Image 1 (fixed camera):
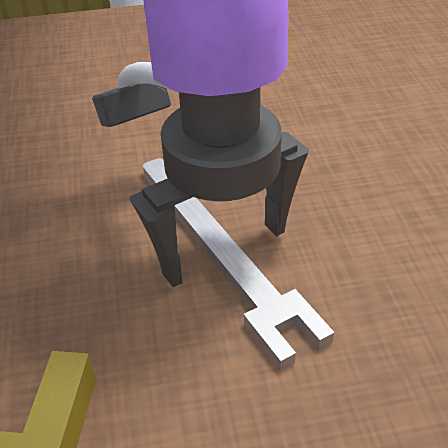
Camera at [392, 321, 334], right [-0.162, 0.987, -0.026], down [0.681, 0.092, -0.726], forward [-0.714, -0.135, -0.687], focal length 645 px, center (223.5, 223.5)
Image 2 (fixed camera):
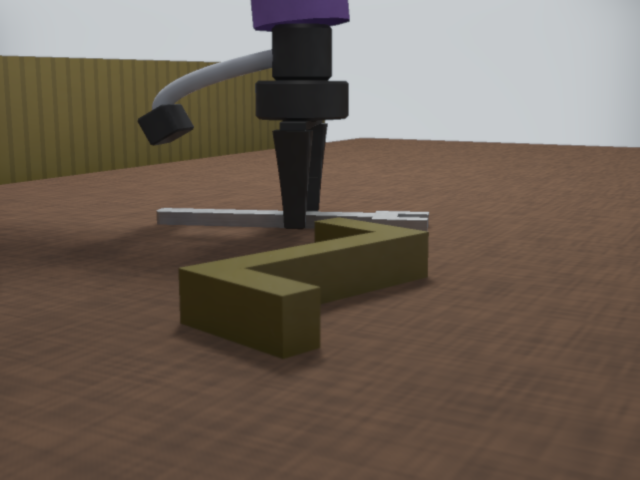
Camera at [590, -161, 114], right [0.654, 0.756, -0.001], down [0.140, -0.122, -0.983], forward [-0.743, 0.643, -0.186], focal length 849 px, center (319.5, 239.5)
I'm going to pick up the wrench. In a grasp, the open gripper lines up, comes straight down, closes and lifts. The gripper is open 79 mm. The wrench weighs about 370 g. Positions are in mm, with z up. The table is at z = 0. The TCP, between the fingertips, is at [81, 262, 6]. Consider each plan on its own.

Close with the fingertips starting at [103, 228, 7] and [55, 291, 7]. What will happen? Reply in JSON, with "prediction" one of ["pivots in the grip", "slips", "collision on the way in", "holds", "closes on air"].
{"prediction": "holds"}

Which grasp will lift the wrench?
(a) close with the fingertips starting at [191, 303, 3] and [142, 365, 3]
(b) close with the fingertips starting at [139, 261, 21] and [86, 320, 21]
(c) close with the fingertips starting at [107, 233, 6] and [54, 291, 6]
(c)

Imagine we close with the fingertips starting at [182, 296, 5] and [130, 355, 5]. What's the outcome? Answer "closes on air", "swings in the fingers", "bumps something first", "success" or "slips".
swings in the fingers

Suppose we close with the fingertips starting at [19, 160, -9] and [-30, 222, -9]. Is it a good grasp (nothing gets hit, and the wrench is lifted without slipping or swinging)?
No.

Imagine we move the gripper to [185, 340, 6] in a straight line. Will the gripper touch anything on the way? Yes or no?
No

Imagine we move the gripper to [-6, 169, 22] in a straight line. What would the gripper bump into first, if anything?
Nothing

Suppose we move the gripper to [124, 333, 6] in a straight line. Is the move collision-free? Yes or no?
No

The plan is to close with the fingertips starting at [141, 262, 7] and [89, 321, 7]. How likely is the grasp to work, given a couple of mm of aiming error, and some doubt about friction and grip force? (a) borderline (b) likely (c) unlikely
b

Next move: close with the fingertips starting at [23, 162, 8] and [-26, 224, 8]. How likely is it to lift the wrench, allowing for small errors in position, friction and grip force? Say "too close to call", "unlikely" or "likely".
too close to call
